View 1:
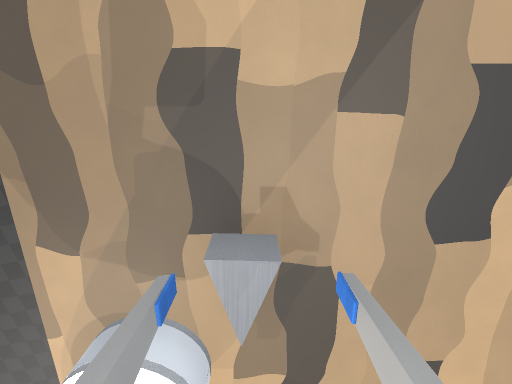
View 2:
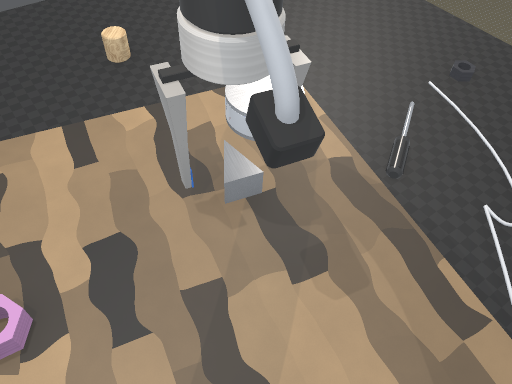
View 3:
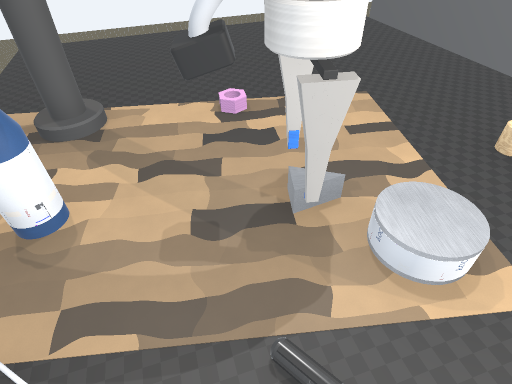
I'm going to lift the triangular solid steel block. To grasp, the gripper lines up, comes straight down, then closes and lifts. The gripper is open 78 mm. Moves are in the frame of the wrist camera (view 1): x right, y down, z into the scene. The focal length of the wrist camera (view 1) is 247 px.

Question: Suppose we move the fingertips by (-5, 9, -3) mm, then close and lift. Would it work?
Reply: No
